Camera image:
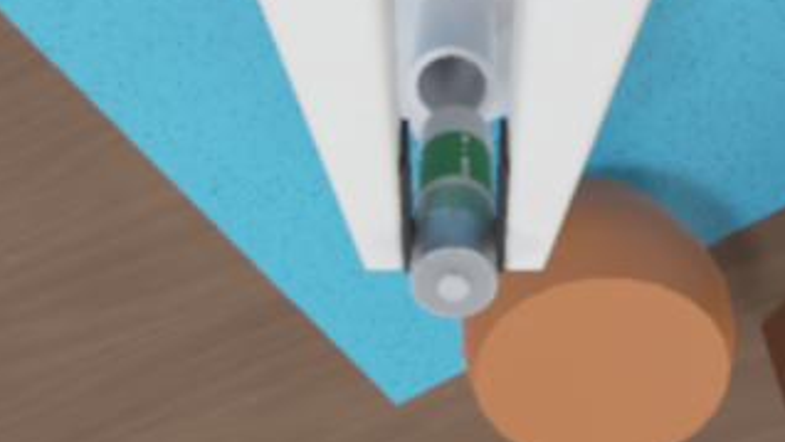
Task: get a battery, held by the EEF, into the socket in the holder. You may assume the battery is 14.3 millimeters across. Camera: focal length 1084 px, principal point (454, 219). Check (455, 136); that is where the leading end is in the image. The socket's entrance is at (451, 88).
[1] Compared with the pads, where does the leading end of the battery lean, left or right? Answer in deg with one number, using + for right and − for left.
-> 0
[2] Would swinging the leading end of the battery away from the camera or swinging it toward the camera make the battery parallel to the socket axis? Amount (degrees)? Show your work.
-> If it were straight, the battery would be seen about 30° from end-on
It's seen about 29° from end-on
Its tail end leans 30 - 29 = 1° toward the camera, so its leading end points away from the camera
=> 1 degree toward
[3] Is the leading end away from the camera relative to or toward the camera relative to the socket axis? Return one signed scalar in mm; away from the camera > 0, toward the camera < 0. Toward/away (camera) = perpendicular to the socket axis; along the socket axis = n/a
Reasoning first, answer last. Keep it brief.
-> Leading end at (455, 136), socket at (451, 88)
Gap along the axis ≈ 16.2 mm
Pushed straight in, it lands at (457, 98)
Its miss has a component of 9.5 px away from the camera
Scale that way ≈ 4.14 px/mm
Offset = 9.5 / 4.14 = 2.3 mm
=> 2.3
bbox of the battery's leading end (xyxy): [420, 104, 490, 166]
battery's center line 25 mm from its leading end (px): (454, 202)
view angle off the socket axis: 28 degrees
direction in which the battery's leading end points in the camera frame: [0.01, -0.55, 0.83]
